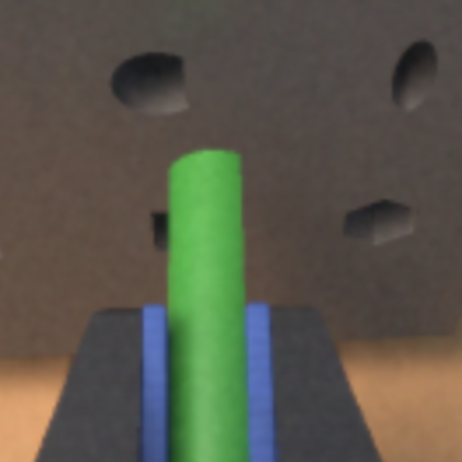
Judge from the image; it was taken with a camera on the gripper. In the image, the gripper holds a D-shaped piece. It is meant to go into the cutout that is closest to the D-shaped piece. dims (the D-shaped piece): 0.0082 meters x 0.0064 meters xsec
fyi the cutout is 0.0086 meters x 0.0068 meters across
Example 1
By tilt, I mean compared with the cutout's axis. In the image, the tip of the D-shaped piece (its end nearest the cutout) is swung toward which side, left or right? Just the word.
right
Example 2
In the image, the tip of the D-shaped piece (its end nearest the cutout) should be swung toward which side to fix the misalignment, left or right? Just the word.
left
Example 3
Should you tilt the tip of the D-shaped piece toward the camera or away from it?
away
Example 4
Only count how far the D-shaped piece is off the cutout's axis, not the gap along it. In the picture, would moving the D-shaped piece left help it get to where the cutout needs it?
Yes
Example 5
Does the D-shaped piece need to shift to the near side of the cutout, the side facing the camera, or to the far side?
near
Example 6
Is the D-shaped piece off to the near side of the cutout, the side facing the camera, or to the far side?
far
